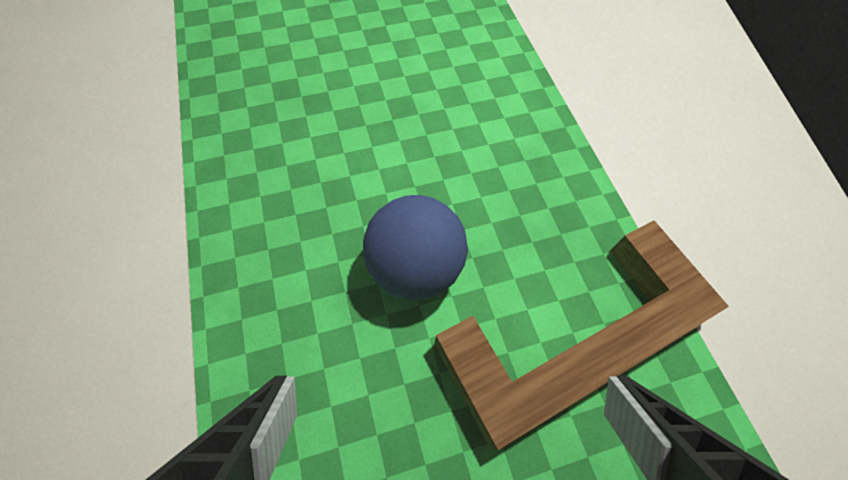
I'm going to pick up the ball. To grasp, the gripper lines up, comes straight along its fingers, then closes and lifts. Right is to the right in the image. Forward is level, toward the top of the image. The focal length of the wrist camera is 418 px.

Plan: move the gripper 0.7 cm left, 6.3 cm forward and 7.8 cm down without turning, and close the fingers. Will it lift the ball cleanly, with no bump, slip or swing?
No

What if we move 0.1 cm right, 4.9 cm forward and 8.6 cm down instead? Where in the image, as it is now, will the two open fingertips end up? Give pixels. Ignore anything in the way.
(354, 310) and (519, 310)

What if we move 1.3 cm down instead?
(307, 399) and (587, 399)

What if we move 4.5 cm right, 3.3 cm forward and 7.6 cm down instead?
(443, 337) and (620, 337)

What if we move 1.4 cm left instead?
(242, 395) and (553, 395)

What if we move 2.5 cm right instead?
(389, 395) and (696, 395)

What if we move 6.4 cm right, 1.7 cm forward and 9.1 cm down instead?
(482, 376) and (652, 376)

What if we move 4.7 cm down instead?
(328, 408) and (553, 408)

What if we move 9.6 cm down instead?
(347, 416) and (522, 415)
